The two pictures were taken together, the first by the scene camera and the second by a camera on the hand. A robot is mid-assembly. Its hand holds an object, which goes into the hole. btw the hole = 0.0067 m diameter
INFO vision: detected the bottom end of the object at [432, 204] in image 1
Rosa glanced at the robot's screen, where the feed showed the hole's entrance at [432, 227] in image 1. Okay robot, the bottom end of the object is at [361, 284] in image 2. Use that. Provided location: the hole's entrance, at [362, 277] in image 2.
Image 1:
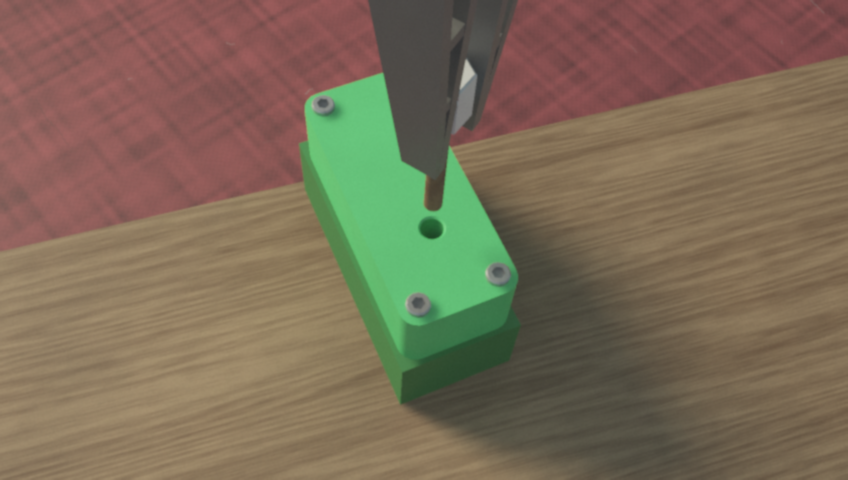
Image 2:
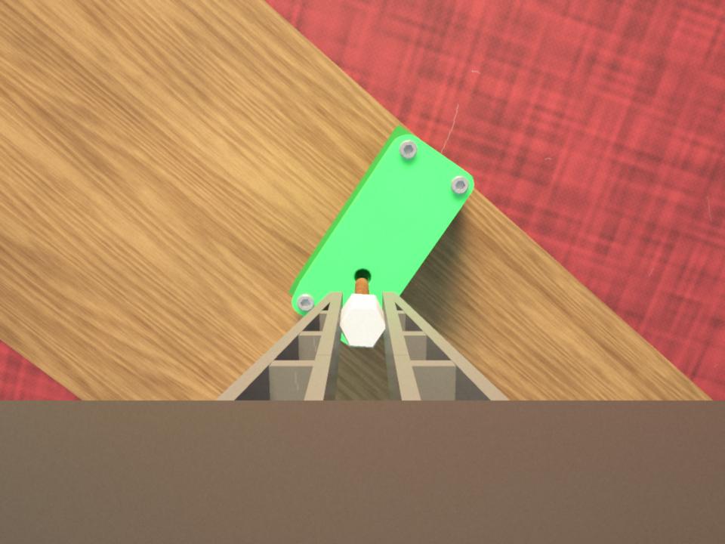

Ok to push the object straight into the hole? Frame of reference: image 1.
Yes. It's lined up and straight, so push it straight in.
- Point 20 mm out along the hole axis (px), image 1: [435, 189]
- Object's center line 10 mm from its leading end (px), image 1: [434, 184]
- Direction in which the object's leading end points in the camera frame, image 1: [-0.04, 0.49, 0.87]
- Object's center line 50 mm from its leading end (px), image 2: [362, 322]
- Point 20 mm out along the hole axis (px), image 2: [362, 289]
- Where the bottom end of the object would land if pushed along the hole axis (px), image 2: [361, 277]
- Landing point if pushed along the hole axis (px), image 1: [430, 228]
